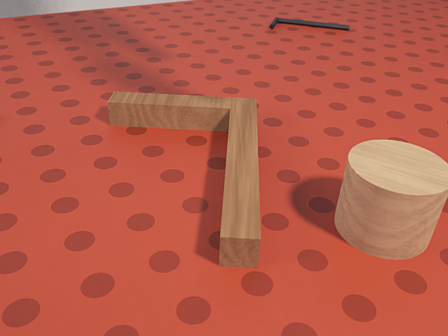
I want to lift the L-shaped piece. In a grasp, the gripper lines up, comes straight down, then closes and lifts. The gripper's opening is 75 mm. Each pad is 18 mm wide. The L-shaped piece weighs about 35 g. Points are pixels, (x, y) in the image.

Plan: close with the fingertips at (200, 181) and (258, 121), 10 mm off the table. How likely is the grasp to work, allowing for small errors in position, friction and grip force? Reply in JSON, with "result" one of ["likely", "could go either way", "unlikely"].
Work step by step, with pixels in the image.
Way in: a finger hits the L-shaped piece at (251, 109).
Answer: {"result": "unlikely"}
